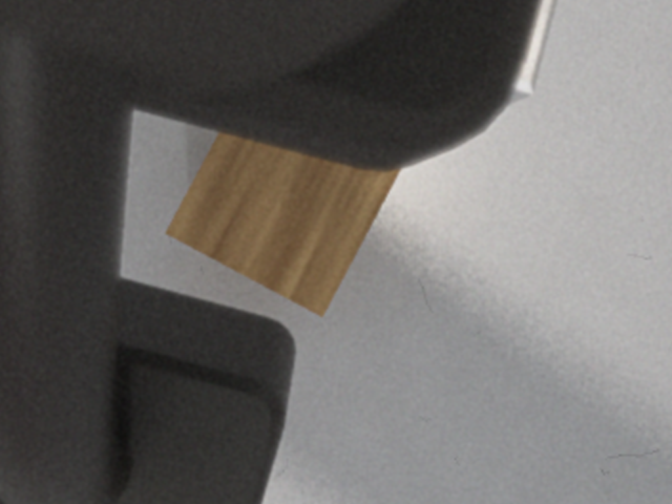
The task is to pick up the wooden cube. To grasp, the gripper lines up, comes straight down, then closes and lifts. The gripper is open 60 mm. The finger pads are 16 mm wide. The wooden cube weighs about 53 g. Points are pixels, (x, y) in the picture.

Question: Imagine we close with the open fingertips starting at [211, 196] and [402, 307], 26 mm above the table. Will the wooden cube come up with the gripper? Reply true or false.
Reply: false
